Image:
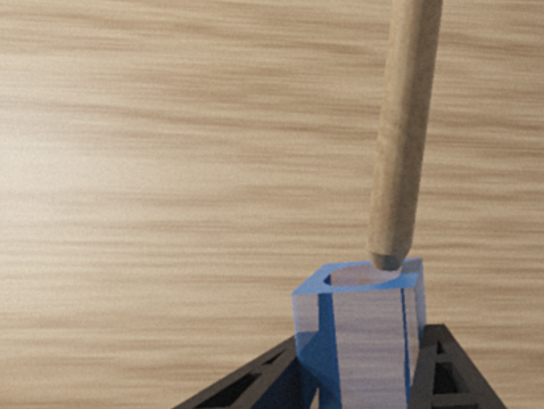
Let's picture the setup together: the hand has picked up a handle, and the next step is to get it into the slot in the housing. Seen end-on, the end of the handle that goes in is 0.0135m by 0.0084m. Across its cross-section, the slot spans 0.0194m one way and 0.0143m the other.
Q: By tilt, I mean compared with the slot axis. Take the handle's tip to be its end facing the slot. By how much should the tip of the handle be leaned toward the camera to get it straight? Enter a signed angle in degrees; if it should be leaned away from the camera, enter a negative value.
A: 6.9°
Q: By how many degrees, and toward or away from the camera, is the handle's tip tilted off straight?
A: 6.9 degrees, away from the camera.
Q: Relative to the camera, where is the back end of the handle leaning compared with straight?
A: Toward the camera
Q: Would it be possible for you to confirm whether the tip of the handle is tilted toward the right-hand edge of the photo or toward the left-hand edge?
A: It is tilted toward the left-hand edge.
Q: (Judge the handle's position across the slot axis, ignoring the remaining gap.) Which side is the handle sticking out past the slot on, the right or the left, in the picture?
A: right
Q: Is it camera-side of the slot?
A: No.
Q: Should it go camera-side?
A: Yes.
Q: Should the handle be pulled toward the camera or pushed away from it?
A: pulled
